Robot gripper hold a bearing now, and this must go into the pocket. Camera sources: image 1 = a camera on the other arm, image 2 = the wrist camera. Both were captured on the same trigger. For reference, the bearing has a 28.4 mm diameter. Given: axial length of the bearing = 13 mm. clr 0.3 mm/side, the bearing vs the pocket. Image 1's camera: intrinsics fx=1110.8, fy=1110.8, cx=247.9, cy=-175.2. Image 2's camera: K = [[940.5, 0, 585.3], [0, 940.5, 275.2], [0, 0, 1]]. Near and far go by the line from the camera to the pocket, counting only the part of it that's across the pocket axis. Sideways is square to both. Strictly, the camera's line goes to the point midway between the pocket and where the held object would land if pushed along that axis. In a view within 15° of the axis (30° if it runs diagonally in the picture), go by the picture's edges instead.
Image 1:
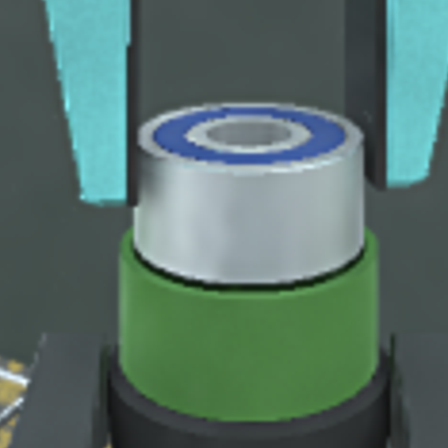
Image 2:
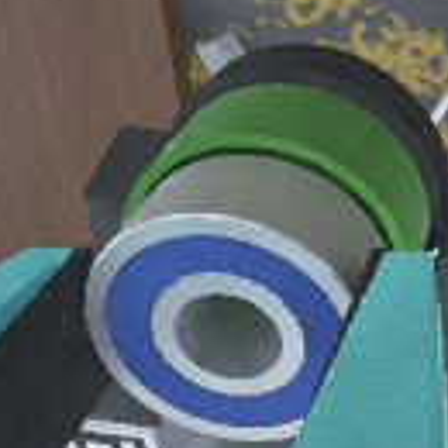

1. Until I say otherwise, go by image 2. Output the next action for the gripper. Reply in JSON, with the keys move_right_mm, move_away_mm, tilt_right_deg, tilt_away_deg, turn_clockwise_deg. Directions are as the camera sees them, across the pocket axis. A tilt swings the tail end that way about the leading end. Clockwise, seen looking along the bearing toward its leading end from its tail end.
{"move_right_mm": -0.1, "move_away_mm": -0.2, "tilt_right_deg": 0, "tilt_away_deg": 0, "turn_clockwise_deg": 0}
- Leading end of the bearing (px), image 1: (249, 234)
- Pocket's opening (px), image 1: (248, 241)
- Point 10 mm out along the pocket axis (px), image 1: (248, 162)
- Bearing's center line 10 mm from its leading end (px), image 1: (249, 154)
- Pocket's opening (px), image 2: (268, 263)
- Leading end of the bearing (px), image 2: (265, 270)
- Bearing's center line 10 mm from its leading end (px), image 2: (236, 322)
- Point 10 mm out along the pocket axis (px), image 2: (239, 315)
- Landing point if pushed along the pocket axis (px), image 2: (268, 265)
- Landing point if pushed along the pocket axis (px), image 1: (249, 242)
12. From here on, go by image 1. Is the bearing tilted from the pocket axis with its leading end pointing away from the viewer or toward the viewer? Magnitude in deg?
Toward, 0.3°
